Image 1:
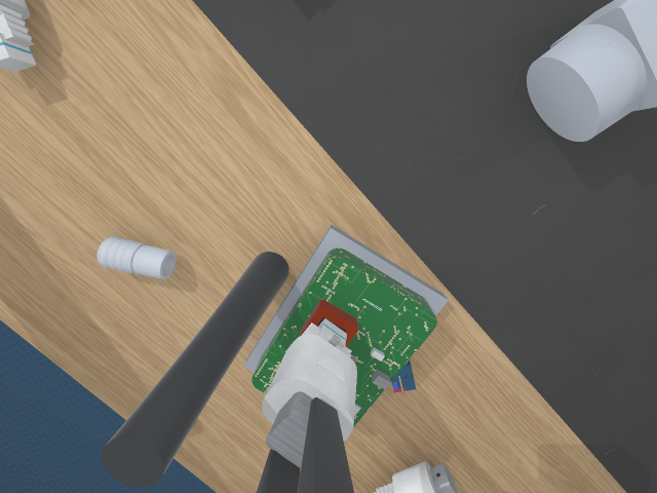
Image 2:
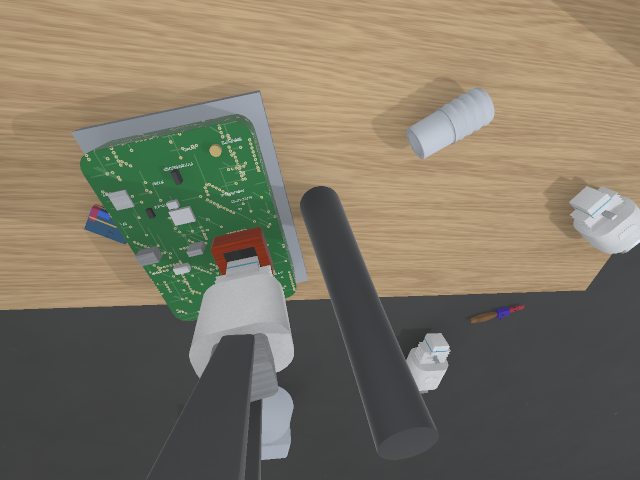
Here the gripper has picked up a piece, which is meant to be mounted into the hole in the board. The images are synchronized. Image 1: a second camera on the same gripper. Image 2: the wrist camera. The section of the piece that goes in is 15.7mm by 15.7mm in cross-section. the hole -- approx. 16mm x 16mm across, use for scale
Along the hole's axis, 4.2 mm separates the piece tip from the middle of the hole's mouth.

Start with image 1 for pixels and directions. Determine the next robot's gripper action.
Swing the piece's back end 5° right, pivoting on its leading end. Twist it 4° counterclockwise, as seen from its back end. Move the piece 2.8 mm farther from the camera. Then slide it straight in.

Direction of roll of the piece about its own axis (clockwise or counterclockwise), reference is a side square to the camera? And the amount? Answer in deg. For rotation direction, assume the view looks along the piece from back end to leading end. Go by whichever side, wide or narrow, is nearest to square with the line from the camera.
Clockwise, 22°

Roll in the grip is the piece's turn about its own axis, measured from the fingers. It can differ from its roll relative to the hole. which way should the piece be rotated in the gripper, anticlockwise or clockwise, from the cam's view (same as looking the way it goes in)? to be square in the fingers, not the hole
clockwise

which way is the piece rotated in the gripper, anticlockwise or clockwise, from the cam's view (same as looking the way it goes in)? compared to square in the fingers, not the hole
anticlockwise
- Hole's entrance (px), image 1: (327, 334)
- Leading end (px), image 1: (328, 334)
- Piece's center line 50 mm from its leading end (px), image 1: (311, 400)
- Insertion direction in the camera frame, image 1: [0.06, -0.27, 0.96]
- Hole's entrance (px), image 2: (243, 262)
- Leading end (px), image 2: (246, 270)
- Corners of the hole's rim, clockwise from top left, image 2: (224, 254), (253, 247), (261, 270), (233, 276)
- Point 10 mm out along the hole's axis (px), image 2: (242, 273)
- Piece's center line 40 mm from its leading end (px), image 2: (244, 321)
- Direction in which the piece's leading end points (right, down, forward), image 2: [-0.21, -0.45, 0.87]
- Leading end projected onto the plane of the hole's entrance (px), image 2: (246, 265)
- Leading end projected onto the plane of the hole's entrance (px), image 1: (328, 330)
